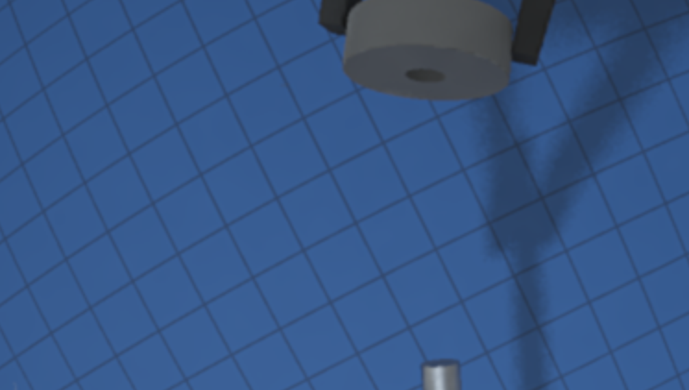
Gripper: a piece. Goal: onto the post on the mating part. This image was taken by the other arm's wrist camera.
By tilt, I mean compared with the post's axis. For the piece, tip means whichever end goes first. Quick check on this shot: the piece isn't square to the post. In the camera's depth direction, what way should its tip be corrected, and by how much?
Away from the camera, 8°
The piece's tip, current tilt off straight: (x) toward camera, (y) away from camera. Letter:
x
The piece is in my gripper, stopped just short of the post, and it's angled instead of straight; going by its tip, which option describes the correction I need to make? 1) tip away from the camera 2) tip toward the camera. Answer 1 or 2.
1
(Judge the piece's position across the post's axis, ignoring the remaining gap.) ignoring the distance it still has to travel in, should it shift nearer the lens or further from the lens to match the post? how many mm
nearer the lens, 19 mm
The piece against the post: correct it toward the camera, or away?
toward the camera
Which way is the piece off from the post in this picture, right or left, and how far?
Right, 1 mm
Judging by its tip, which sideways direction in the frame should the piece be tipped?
Right
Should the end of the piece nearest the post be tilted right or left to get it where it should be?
right
